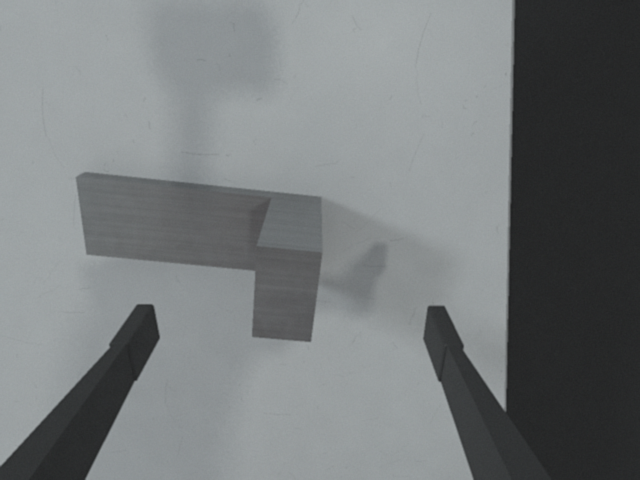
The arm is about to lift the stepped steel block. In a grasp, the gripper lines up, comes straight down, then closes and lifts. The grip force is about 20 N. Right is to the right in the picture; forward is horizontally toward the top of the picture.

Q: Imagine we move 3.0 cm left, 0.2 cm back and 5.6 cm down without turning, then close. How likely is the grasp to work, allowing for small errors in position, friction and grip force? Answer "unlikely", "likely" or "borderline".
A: likely
